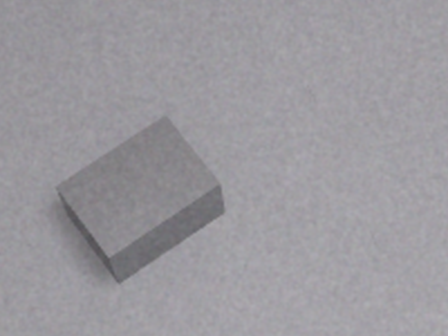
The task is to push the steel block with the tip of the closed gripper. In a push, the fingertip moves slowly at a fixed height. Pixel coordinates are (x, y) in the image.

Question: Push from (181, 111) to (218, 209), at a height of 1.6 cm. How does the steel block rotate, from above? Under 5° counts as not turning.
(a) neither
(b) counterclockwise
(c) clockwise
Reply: c
